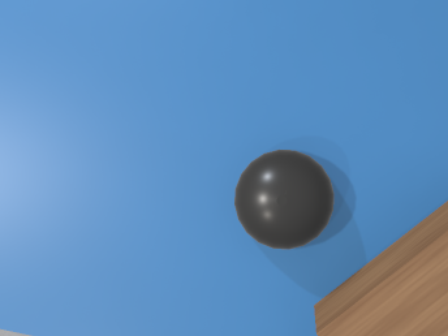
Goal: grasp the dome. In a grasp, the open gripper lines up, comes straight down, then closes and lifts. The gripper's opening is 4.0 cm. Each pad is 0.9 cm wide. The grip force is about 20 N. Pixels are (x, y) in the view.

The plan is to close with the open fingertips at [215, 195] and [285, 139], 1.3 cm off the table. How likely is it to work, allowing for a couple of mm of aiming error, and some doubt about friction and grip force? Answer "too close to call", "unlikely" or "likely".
unlikely
